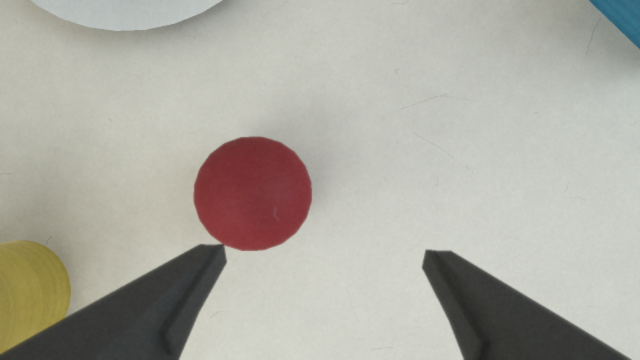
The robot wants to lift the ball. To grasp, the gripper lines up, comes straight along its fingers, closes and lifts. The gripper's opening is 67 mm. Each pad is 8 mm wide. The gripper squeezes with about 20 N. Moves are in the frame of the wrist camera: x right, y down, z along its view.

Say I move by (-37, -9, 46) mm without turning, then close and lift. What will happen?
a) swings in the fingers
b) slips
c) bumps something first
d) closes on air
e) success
e

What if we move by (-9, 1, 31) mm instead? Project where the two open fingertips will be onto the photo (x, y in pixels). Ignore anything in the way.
(232, 234) and (375, 238)

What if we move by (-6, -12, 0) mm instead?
(208, 218) and (405, 223)

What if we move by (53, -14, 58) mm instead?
(355, 199) and (471, 202)

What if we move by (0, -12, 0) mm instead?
(226, 217) and (423, 221)

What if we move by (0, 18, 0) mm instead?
(226, 304) and (423, 310)

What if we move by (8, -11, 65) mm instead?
(280, 202) and (390, 205)

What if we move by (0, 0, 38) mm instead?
(256, 229) and (390, 233)
